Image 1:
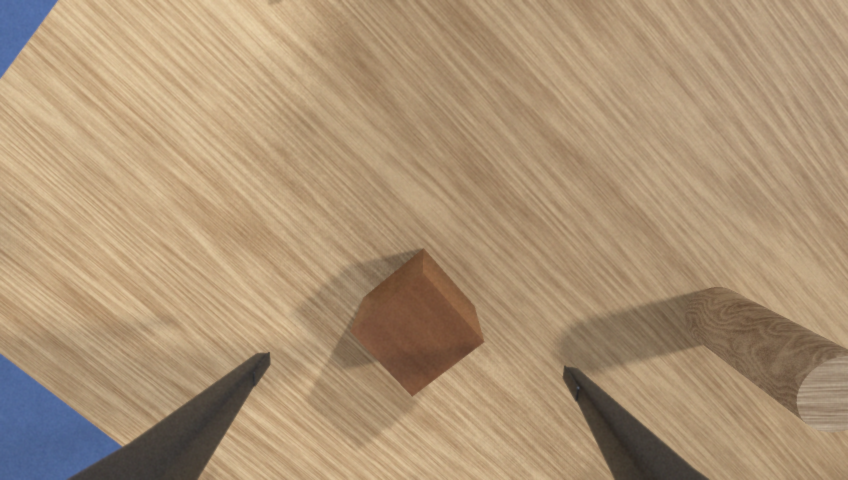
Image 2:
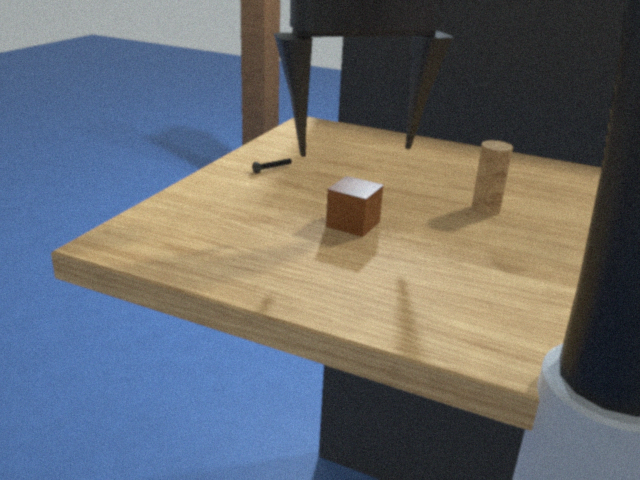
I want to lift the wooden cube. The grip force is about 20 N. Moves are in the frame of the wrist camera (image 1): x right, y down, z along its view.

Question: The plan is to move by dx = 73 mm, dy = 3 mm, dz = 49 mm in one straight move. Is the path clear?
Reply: No

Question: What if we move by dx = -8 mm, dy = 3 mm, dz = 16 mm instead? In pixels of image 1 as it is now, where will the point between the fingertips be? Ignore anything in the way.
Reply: [396, 361]

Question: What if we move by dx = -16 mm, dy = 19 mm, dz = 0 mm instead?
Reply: [371, 419]

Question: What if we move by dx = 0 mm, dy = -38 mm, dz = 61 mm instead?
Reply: [418, 252]

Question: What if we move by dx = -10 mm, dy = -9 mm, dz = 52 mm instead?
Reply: [397, 314]
